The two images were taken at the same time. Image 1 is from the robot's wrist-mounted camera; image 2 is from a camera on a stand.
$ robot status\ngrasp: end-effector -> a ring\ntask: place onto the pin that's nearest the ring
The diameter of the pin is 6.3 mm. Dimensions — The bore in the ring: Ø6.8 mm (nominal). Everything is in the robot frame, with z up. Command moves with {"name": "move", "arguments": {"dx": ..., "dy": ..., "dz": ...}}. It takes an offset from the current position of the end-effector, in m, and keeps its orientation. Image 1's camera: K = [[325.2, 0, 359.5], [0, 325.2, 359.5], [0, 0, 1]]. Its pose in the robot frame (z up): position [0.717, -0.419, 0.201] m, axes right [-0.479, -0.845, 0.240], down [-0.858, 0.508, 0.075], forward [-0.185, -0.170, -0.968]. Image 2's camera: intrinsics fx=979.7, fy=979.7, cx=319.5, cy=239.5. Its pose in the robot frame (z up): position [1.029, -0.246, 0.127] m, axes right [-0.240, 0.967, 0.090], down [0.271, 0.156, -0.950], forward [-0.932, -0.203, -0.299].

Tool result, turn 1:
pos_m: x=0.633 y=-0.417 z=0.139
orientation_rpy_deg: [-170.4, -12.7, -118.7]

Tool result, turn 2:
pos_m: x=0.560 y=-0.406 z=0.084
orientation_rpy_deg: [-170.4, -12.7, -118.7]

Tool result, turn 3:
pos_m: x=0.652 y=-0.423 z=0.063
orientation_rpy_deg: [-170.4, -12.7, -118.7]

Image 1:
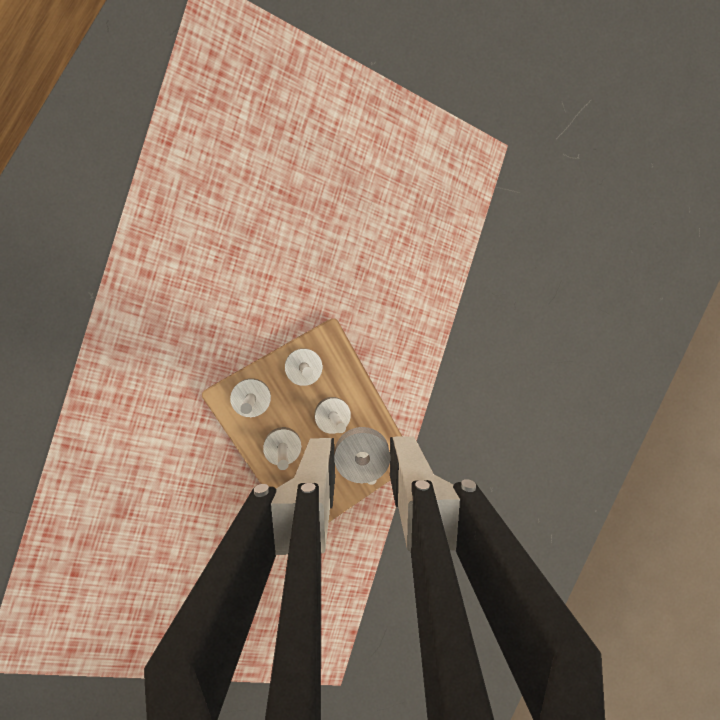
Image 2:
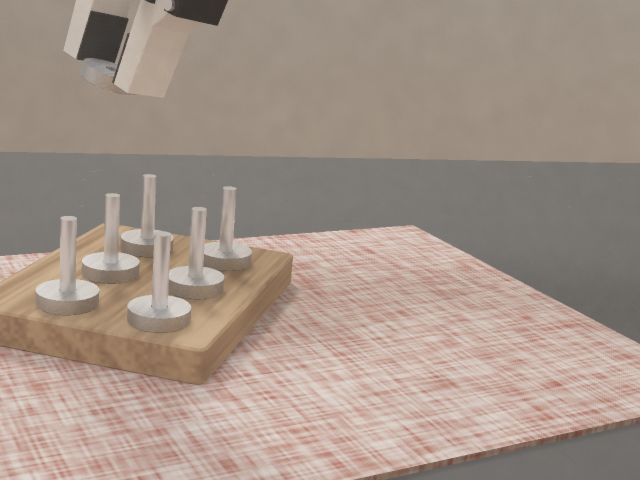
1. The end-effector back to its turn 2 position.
{"name": "move", "arguments": {"dx": -0.092, "dy": 0.017, "dz": 0.021}}
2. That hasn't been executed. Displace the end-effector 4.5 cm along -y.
{"name": "move", "arguments": {"dx": 0.000, "dy": -0.045, "dz": 0.000}}
